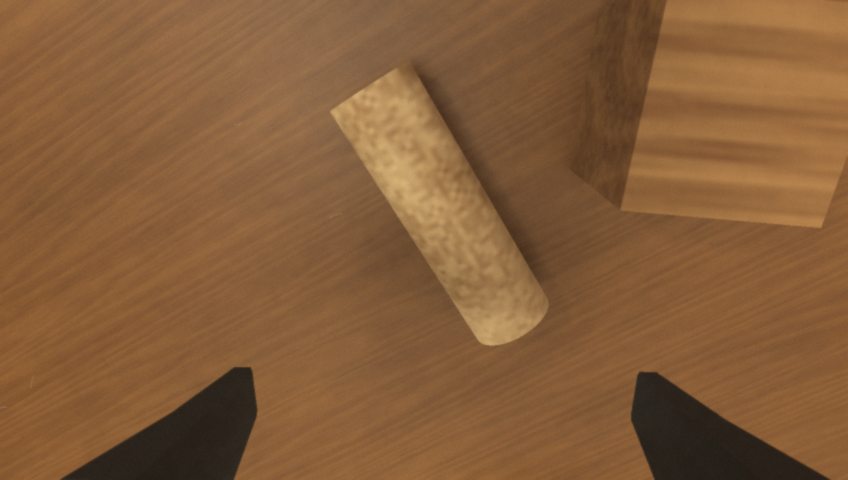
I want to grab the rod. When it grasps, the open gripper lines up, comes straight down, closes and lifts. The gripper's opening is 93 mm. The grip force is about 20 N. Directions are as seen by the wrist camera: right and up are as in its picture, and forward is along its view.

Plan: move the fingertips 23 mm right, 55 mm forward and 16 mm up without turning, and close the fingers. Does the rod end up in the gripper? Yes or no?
No

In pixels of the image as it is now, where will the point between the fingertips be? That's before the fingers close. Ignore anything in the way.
(502, 300)

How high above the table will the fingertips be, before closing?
28 mm
